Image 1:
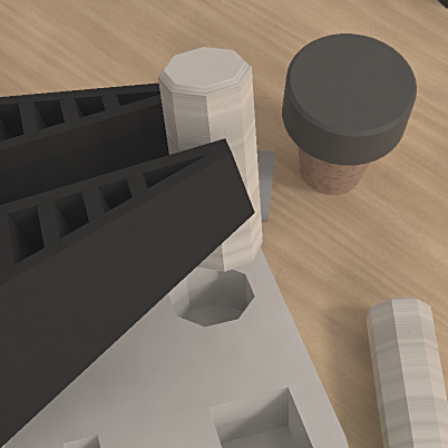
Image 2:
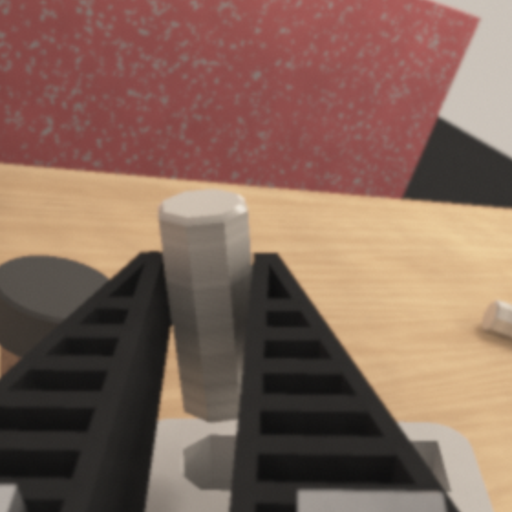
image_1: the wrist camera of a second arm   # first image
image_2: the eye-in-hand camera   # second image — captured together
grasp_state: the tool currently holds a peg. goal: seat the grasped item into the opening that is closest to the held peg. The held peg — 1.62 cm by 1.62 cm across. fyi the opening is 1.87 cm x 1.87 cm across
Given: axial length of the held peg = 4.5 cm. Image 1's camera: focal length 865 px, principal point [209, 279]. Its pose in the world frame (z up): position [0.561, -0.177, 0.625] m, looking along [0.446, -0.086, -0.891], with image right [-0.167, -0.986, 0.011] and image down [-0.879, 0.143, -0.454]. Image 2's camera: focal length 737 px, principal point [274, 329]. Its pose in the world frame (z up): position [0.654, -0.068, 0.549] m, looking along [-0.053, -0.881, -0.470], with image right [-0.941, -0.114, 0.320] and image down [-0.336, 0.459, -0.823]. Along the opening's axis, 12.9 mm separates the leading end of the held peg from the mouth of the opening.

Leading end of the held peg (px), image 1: [223, 249]
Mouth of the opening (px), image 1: [211, 294]
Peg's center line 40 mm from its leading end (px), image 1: [206, 88]
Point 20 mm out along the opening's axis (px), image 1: [204, 229]
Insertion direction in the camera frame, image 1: [0.07, 0.70, 0.71]
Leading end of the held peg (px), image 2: [221, 402]
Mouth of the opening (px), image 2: [223, 461]
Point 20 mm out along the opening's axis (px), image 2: [220, 384]
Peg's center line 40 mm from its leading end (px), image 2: [204, 226]
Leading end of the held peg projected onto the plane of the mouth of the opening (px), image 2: [223, 450]
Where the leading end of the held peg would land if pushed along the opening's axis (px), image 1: [226, 289]
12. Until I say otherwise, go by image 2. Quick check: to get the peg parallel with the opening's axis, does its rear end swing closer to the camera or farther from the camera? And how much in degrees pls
0.0 degrees
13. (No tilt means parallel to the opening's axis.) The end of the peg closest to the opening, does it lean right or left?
It leans right.
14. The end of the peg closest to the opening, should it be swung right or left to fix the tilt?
It should be swung left.
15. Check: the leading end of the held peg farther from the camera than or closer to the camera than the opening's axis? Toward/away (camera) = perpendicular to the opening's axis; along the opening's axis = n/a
Farther
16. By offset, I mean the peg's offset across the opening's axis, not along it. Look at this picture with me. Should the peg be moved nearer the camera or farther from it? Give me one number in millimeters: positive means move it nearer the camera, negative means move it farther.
+4 mm
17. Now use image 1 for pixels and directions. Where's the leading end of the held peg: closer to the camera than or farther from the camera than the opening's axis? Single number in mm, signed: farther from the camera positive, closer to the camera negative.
1
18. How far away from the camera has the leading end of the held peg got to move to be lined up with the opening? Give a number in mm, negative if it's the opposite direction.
-1
